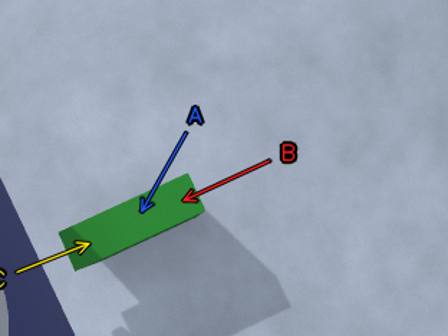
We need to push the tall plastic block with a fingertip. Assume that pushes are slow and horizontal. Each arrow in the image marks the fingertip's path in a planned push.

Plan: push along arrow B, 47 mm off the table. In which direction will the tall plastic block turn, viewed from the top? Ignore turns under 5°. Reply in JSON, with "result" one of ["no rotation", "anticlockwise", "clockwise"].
{"result": "no rotation"}
